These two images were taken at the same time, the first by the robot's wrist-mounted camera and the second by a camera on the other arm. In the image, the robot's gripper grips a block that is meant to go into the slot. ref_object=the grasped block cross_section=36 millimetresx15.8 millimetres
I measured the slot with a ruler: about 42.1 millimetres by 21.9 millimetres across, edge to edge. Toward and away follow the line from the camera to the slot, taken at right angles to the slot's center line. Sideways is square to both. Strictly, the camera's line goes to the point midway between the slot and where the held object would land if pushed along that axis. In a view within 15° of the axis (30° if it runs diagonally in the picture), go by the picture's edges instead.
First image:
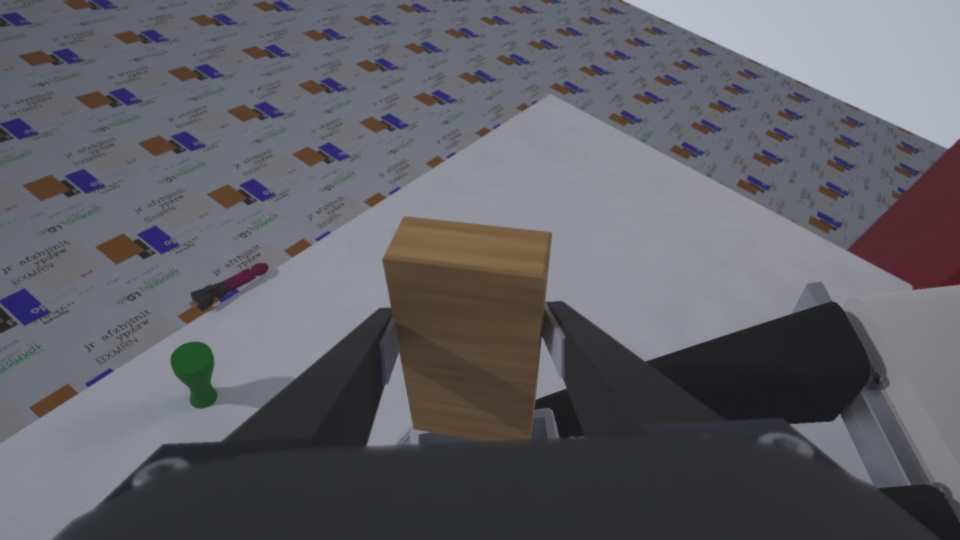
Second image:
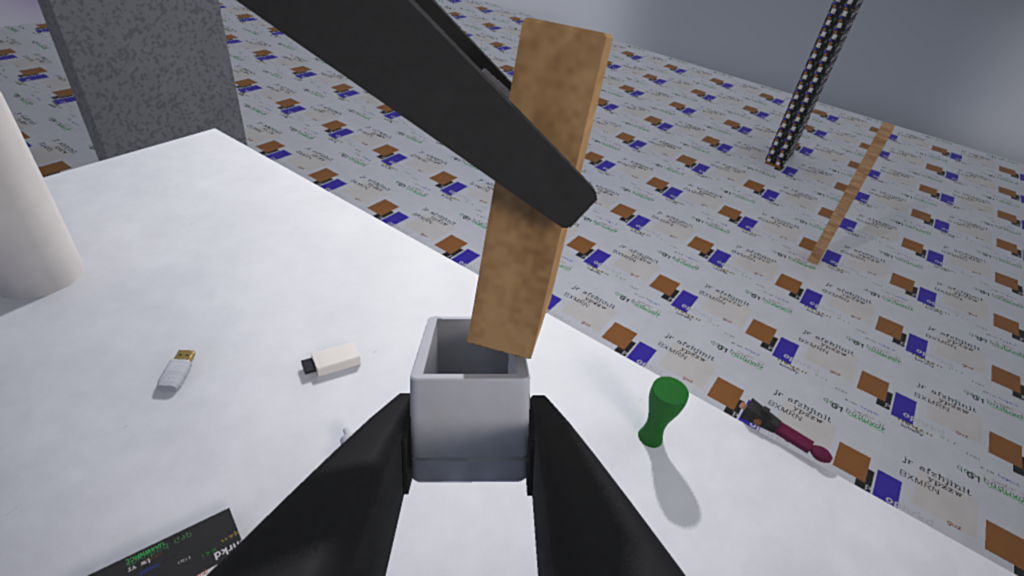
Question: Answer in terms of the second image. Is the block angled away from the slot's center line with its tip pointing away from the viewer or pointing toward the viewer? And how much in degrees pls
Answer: 12° away
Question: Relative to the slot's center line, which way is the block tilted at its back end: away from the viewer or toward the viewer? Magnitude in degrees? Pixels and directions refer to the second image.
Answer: 12° toward
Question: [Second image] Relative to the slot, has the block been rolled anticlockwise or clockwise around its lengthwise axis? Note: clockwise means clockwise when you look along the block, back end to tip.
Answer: clockwise
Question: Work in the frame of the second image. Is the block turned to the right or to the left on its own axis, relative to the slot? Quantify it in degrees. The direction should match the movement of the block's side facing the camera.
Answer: 13° left
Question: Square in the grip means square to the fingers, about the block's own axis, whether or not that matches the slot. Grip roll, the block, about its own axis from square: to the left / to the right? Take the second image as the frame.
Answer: left
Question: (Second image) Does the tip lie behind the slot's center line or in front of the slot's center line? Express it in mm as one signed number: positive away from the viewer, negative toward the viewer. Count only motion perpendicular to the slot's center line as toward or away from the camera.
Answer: 0.5
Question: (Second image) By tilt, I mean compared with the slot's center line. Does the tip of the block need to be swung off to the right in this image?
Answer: Yes.
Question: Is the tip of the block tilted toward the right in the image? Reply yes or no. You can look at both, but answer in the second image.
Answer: no
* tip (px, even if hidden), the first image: (475, 417)
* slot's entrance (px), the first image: (482, 459)
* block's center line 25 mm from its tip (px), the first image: (473, 369)
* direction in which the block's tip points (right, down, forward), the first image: [0.01, 0.74, 0.68]
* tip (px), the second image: (513, 319)
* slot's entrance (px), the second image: (472, 342)
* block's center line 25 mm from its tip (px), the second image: (531, 231)
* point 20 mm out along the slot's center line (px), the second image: (472, 269)
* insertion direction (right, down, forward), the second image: [-0.02, 0.97, 0.25]
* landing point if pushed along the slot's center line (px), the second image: (512, 342)
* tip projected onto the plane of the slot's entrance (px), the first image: (479, 425)
